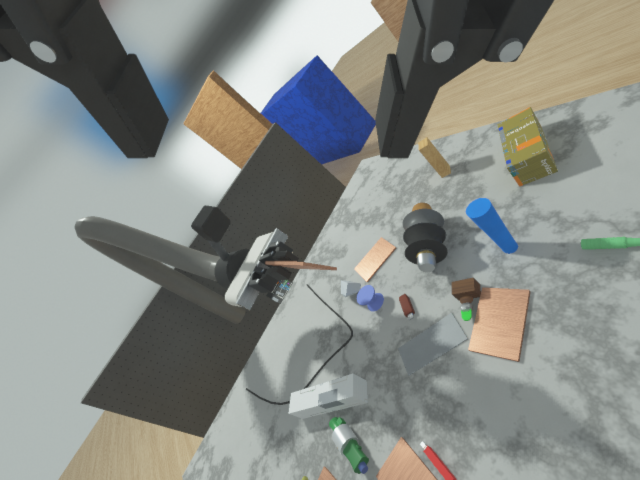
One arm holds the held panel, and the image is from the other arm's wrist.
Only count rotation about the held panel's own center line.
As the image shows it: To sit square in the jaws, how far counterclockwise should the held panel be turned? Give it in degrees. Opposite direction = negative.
-23.0

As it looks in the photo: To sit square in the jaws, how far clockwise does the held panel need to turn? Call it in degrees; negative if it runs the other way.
23.0
